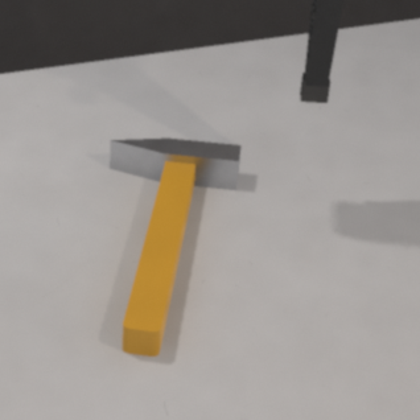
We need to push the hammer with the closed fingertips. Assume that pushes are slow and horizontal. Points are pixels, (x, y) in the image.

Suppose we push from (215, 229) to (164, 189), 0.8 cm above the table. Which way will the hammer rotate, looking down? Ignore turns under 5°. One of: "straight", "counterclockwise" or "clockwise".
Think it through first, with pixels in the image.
In the image, it goes mostly left.
The center of mass is at (183, 171).
The push's line passes below the center of mass.
Pushing left, below the center of mass, turns it clockwise.
Answer: clockwise
